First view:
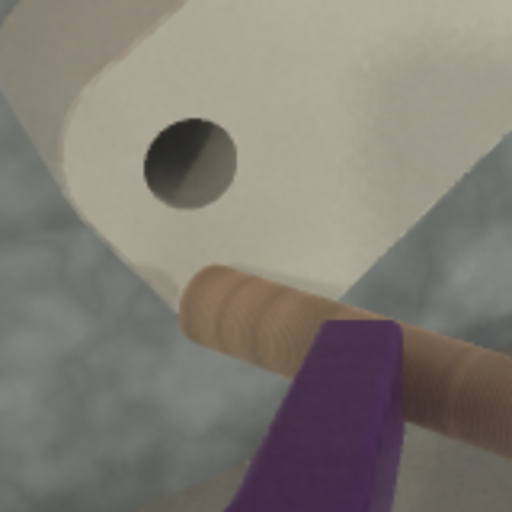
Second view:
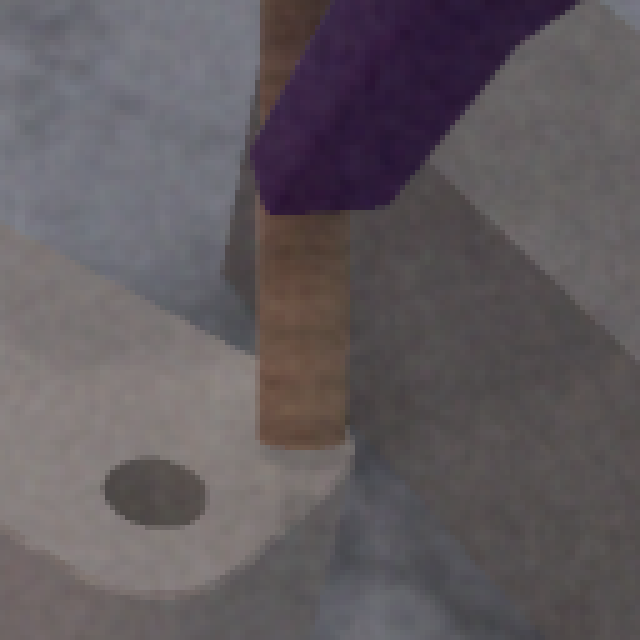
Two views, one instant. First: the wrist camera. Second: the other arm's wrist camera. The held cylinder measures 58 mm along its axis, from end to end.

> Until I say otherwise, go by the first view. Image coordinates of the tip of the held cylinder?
(209, 303)

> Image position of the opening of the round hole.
(191, 164)

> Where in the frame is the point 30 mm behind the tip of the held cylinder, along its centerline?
(464, 391)

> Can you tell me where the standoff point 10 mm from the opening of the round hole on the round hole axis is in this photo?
(219, 193)

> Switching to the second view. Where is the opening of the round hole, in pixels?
(155, 492)

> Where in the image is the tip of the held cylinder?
(302, 438)

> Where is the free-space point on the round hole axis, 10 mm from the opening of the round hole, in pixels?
(171, 401)

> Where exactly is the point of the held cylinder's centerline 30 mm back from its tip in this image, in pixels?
(305, 78)

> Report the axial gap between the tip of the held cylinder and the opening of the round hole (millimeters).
5 mm

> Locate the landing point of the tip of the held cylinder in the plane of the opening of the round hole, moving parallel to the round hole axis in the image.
(293, 479)

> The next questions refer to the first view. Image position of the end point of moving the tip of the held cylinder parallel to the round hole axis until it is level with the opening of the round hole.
(197, 287)

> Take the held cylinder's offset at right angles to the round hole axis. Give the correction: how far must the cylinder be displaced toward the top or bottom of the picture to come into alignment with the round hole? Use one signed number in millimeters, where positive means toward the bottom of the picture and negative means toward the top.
-12 mm

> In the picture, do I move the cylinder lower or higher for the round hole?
Move it higher in the picture.

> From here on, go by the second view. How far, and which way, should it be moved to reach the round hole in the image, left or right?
11 mm left

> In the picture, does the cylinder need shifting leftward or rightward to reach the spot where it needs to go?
It needs shifting leftward.
